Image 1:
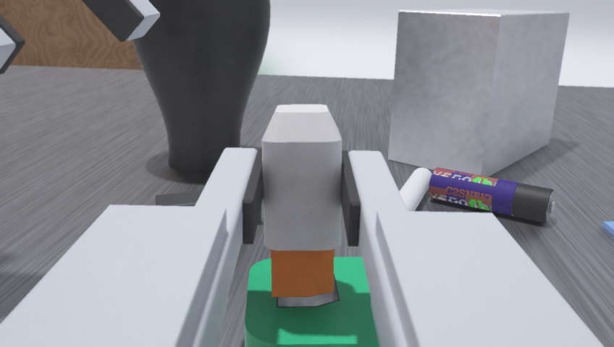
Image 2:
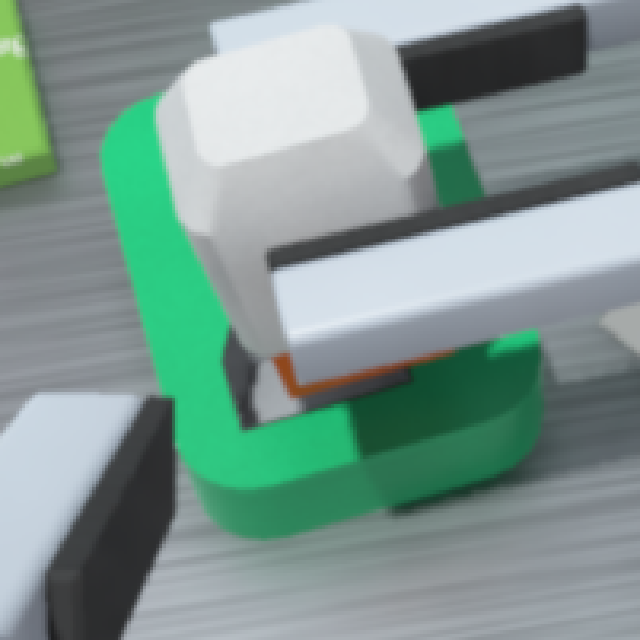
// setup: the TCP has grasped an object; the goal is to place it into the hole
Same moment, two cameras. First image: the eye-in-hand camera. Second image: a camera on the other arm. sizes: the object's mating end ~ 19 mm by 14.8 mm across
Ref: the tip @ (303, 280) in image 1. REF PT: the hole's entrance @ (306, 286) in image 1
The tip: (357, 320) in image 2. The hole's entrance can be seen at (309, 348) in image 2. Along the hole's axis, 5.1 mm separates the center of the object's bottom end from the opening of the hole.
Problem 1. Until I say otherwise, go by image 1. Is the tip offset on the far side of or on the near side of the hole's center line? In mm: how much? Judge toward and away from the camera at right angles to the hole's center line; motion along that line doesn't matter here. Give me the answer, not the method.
Near side, 6.0 mm
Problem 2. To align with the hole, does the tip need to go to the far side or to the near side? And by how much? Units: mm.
Far side, 6.0 mm
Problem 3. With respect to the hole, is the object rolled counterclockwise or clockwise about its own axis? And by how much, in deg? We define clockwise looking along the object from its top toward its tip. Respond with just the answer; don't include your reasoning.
Clockwise, 3°
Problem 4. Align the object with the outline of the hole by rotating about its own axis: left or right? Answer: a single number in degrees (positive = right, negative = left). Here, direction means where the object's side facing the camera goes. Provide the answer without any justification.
+3
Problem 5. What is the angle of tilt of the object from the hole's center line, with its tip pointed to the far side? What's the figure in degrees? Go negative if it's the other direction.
-5
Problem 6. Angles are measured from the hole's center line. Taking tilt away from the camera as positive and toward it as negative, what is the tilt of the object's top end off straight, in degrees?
+5°
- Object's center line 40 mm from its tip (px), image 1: (301, 124)
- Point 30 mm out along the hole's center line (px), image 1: (309, 180)
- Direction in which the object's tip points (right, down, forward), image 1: [0.01, 0.97, 0.23]
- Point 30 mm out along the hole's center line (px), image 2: (273, 197)
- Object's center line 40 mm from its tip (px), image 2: (283, 118)
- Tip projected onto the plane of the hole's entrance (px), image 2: (362, 343)
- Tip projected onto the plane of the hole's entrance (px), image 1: (302, 298)
